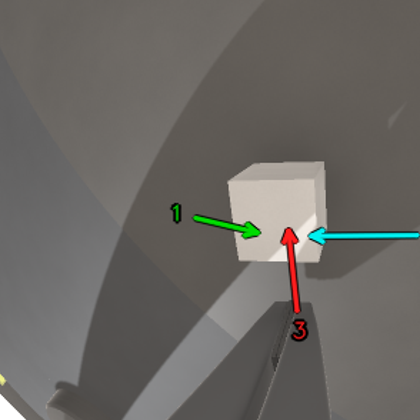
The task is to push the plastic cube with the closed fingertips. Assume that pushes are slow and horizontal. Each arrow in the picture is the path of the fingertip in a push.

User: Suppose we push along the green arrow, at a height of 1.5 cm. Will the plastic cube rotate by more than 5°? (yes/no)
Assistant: yes
